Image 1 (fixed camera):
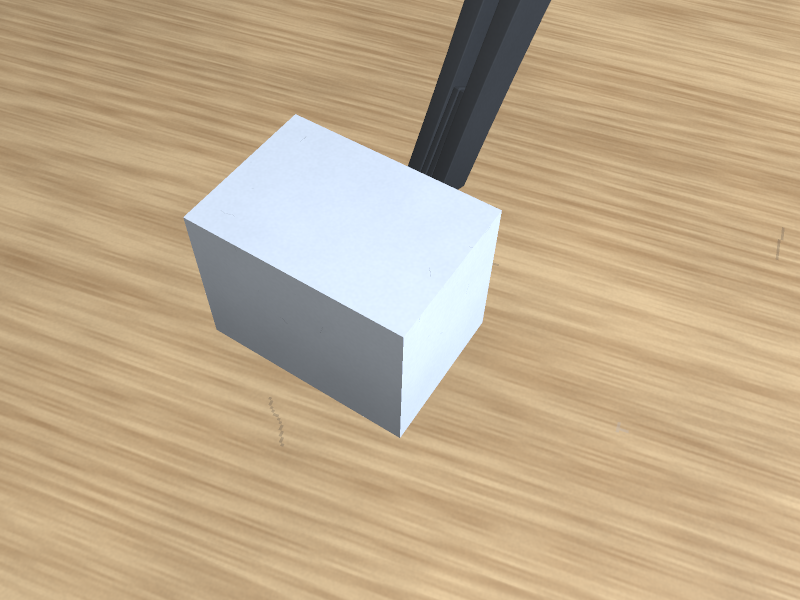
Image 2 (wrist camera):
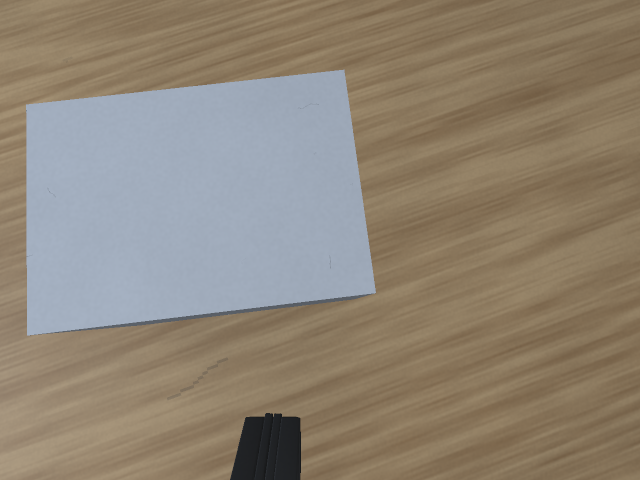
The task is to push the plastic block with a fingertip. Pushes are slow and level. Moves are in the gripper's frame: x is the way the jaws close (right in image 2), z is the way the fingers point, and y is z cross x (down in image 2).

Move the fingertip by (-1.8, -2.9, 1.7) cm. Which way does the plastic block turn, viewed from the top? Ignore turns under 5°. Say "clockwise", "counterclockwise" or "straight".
clockwise

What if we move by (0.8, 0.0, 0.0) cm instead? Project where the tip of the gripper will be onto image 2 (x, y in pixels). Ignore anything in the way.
(308, 434)

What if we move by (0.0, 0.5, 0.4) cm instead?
(277, 436)
